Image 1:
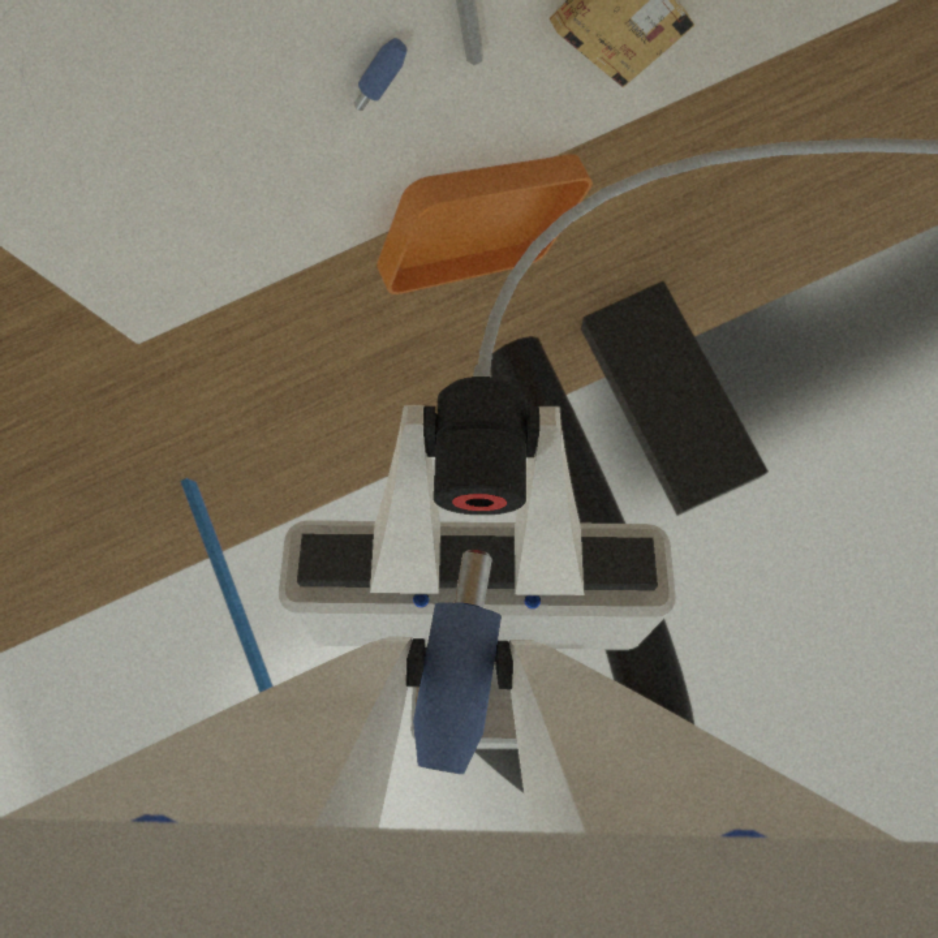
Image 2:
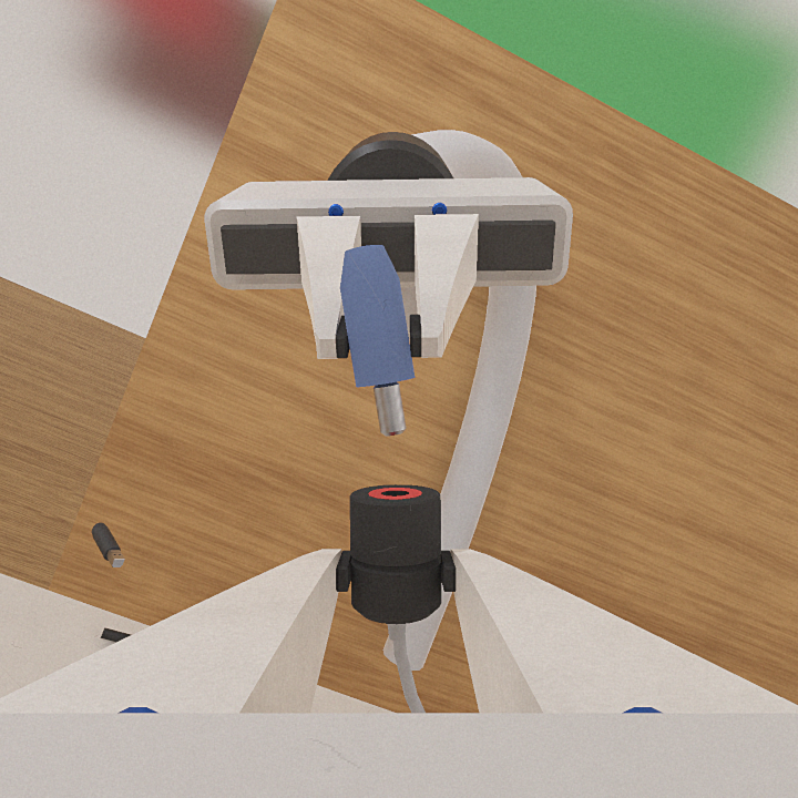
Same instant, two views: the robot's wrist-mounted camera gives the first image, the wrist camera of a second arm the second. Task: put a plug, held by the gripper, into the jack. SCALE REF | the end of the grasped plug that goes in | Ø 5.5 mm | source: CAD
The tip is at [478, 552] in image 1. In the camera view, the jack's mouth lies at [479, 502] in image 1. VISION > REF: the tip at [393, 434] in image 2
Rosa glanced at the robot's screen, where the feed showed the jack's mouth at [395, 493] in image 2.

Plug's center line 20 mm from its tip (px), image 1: [459, 660]
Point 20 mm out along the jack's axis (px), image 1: [477, 603]
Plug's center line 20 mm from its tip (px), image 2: [378, 339]
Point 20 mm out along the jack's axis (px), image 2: [393, 394]
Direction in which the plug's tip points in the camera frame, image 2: [0.16, 0.98, 0.08]
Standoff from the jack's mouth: 11.4 mm
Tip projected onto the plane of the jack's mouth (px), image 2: [394, 488]
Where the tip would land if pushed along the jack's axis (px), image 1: [479, 494]
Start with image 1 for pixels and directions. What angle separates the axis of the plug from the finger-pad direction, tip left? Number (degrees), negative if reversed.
-8.3
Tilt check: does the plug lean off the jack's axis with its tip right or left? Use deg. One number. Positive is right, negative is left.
8.3
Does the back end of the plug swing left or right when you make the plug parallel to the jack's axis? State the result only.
Right
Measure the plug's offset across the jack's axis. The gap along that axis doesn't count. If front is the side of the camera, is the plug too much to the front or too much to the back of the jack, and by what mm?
Too much to the front, 5.1 mm.
